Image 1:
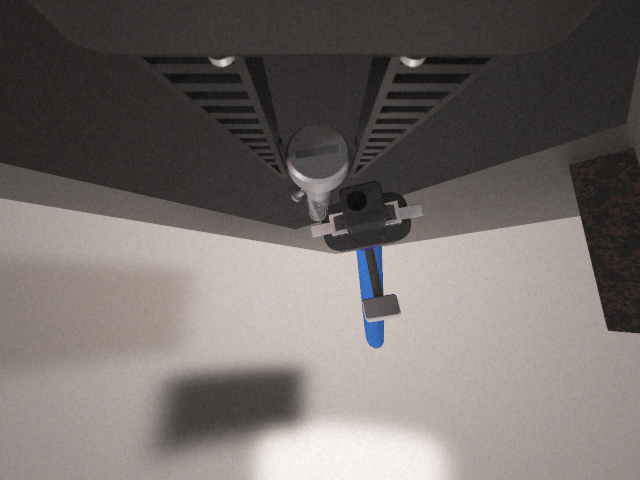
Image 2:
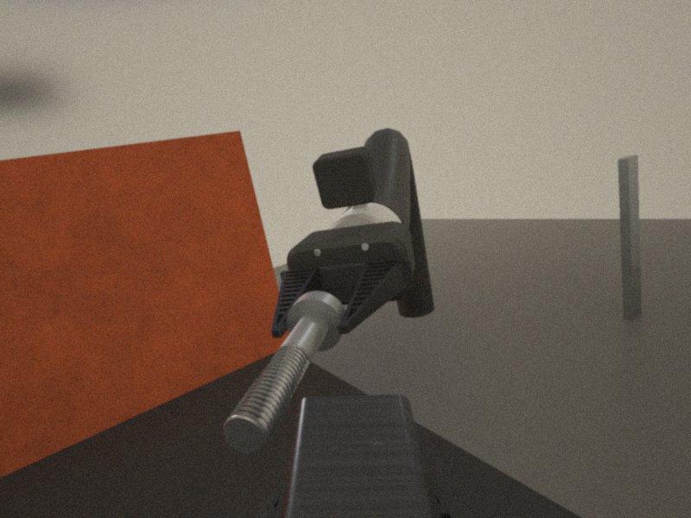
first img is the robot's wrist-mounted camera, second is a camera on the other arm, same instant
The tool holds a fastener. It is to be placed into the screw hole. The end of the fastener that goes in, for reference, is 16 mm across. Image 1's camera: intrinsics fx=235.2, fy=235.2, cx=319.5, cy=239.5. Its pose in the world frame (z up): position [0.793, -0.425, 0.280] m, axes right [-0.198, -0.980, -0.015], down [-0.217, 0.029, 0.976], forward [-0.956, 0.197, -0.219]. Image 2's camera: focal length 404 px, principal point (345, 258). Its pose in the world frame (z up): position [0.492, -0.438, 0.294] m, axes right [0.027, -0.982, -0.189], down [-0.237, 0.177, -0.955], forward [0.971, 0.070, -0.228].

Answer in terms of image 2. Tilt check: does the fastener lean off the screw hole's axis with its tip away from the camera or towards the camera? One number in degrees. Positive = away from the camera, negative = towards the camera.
-1

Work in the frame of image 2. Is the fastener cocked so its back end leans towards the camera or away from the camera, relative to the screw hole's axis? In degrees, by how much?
Away, 1°

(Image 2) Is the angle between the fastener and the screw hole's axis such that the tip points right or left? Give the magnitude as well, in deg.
Left, 13°

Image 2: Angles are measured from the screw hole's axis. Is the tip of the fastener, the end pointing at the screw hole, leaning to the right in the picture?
No

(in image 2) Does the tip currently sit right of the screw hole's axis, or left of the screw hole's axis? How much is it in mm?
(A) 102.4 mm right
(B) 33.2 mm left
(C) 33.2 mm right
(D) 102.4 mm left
B
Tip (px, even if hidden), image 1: (318, 212)
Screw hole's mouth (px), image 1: (356, 200)
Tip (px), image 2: (243, 436)
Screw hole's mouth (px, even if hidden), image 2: (342, 444)
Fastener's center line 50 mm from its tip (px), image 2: (293, 357)
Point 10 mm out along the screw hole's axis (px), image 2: (343, 422)
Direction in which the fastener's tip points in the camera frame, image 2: [-0.22, 0.30, -0.93]
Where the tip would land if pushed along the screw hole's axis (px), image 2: (242, 440)
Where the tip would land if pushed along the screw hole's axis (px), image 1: (318, 212)

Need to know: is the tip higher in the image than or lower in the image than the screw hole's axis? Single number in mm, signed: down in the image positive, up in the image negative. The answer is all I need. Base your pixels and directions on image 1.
8.7

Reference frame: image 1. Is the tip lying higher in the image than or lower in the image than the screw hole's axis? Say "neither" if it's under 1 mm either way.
Lower
